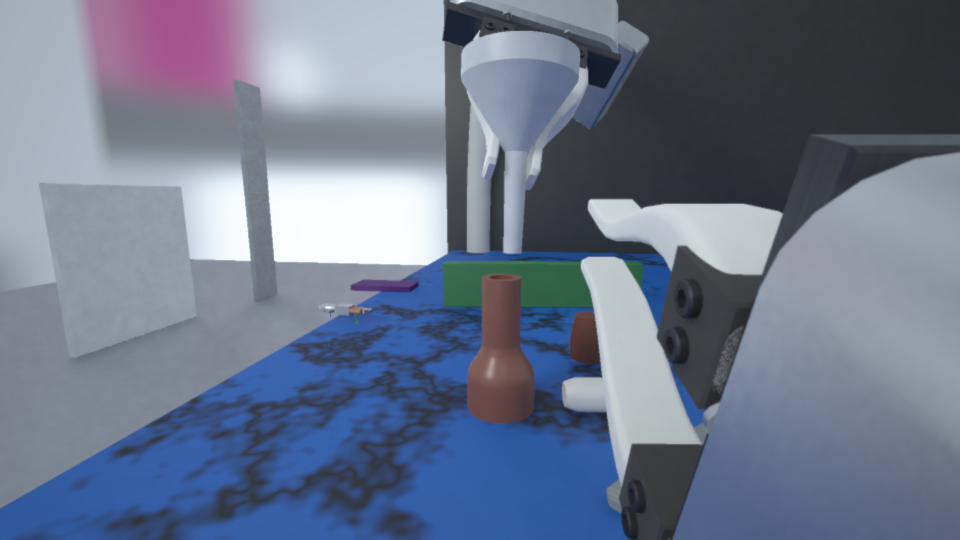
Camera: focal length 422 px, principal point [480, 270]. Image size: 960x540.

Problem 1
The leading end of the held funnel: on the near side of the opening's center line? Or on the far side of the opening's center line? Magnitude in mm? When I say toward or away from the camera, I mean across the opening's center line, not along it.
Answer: Hard to tell from this view: somewhere between 13 mm to the near side and 2 mm to the near side. A closer look or another angle would help.
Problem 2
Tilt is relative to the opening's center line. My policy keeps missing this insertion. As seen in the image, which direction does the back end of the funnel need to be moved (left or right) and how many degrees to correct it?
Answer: Left, 2 degrees
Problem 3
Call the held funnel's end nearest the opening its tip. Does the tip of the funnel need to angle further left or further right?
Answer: Further right
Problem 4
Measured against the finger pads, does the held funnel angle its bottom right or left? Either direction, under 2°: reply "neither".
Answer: right
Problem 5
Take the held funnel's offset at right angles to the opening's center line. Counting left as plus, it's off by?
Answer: -5 mm
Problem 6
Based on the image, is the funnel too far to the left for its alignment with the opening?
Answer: No
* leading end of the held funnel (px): [512, 253]
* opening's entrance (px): [501, 277]
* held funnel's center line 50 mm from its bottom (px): [516, 141]
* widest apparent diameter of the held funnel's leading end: 18 px
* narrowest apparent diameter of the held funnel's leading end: 1 px
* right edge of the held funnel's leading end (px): [521, 253]
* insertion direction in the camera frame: [0.00, 0.99, 0.17]
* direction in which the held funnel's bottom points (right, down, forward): [-0.03, 0.99, 0.11]
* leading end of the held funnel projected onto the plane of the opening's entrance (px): [512, 279]
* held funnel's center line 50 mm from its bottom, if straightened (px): [513, 140]
